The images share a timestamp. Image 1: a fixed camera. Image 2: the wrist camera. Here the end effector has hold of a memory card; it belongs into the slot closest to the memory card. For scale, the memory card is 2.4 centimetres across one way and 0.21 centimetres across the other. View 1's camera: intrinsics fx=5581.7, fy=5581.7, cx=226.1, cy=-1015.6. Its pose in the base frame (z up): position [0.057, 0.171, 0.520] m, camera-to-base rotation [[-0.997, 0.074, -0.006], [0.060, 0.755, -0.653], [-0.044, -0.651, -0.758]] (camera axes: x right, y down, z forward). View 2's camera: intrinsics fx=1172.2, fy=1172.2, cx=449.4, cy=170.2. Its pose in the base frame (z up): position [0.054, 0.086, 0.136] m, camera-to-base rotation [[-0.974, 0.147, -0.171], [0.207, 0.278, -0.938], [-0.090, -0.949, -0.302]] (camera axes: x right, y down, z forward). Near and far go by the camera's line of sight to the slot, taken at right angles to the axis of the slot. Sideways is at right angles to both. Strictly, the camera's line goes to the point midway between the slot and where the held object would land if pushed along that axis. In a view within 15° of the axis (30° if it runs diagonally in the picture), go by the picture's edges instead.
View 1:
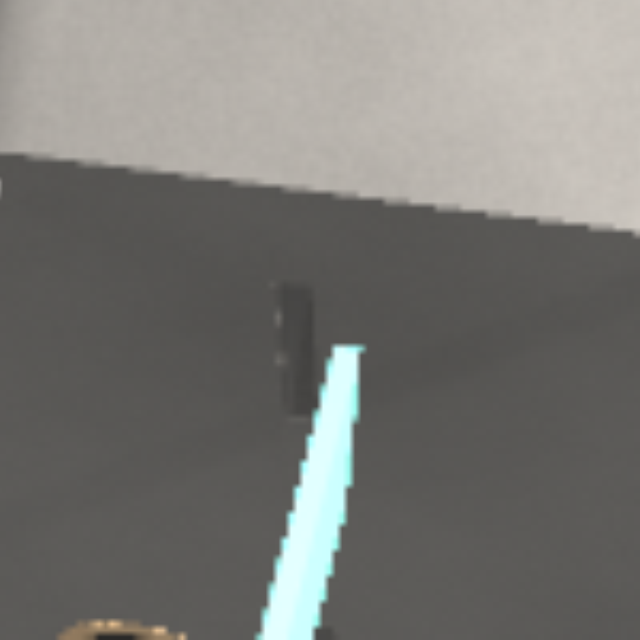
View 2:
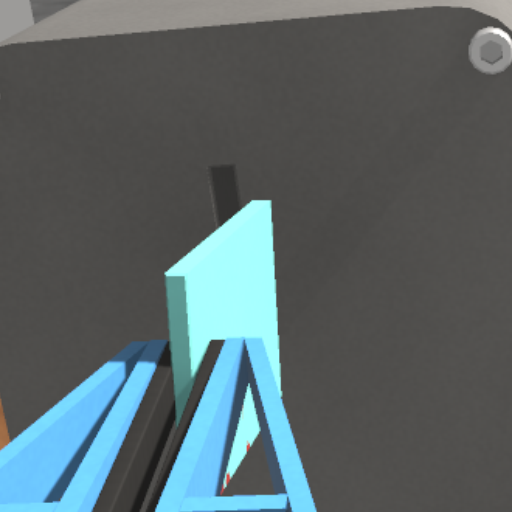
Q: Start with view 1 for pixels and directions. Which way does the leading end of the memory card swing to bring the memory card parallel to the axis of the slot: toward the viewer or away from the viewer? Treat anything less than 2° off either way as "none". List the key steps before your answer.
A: If it were straight, the memory card would be seen about 64° from end-on
It's seen about 57° from end-on
Its tail end leans 64 - 57 = 7° toward the viewer, so its leading end points away from the viewer
Final answer: toward
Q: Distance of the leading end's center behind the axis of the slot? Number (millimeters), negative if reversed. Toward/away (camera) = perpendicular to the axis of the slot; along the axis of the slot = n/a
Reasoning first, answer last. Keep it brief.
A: View 1: leading end at (340, 425), slot at (299, 355)
View 2: leading end at (267, 298), slot at (236, 264)
Let g be the gap along the axis, d the offset away from view 1's camera, and s the offset to the right in view 1
s ≈ 4.5 mm
In view 1 it looks 5.1 mm out along the axis: 0.9 g + 0.44 d = 5.1
In view 2 it looks 2.1 mm out along the axis: 0.42 g + 0.81 d - 0.4 s = 2.1
Solving: g = 4.4 mm, d = 2.5 mm
Final answer: 2.5
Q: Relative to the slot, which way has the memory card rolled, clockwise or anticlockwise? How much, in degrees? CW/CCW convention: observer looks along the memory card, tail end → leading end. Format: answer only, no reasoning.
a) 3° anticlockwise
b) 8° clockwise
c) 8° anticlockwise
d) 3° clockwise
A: d
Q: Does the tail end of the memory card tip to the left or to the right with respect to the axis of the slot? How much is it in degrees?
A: left, 4°
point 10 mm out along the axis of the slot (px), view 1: (280, 463)
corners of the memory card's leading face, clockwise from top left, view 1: (336, 342), (360, 348), (345, 506), (321, 500)
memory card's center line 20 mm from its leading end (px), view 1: (289, 630)
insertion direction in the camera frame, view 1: [0.16, -0.75, 0.64]
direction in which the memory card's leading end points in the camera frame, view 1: [0.23, -0.66, 0.72]
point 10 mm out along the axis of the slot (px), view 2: (219, 297)
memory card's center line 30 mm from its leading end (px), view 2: (190, 392)
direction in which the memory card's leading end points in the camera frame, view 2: [0.09, -0.18, 0.98]
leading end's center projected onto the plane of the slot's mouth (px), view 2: (273, 283)
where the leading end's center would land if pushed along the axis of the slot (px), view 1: (348, 377)
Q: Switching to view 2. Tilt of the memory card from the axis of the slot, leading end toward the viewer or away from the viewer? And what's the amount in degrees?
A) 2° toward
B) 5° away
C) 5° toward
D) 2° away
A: B
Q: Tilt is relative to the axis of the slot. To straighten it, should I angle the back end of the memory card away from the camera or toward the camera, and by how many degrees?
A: Away from the camera, 5 degrees
